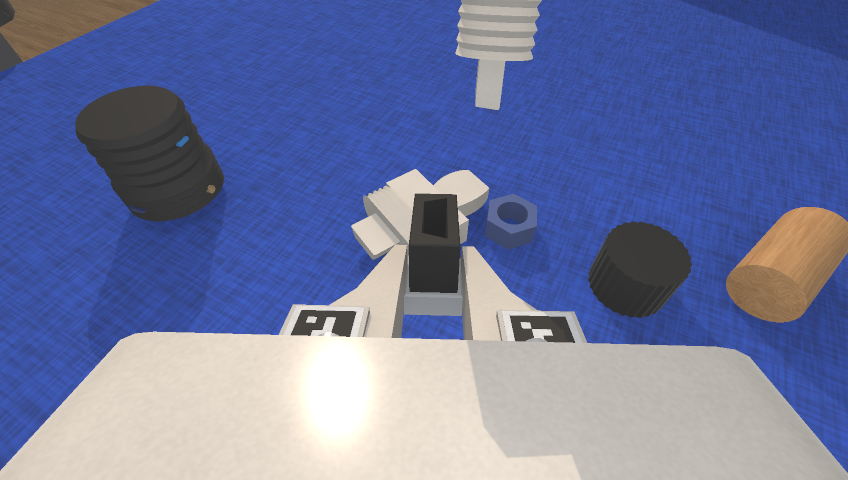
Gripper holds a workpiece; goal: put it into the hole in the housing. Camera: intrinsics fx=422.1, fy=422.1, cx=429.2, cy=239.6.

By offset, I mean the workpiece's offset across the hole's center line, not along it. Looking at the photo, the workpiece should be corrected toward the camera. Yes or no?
Yes
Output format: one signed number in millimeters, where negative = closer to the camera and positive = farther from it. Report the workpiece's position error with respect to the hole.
26.0
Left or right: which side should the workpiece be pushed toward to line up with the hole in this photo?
left
